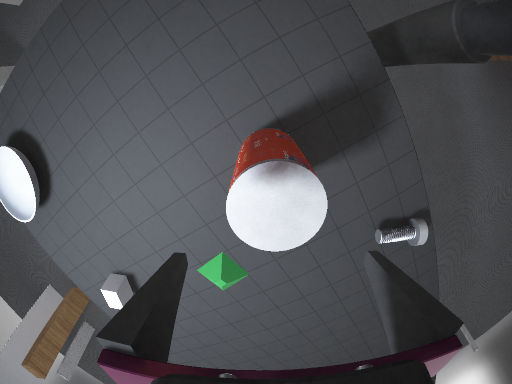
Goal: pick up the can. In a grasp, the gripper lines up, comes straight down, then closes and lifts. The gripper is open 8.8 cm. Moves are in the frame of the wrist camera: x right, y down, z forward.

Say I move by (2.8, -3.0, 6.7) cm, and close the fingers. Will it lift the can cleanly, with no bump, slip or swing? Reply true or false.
false
